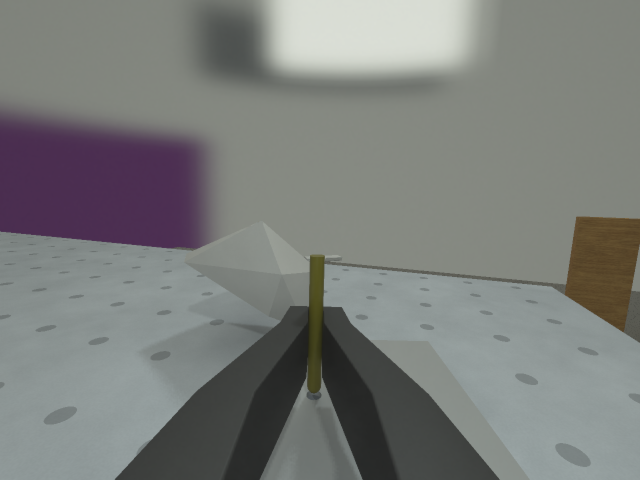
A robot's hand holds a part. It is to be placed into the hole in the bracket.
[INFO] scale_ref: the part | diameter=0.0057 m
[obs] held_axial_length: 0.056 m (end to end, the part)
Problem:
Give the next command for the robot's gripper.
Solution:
It's lined up and straight, so push it straight in.
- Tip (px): [313, 391]
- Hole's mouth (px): [313, 395]
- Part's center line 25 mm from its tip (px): [315, 333]
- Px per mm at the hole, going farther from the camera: 1.7
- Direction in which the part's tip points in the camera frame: [-0.03, 0.99, 0.14]
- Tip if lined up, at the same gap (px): [313, 391]
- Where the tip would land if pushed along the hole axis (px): [313, 394]
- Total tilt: 0°
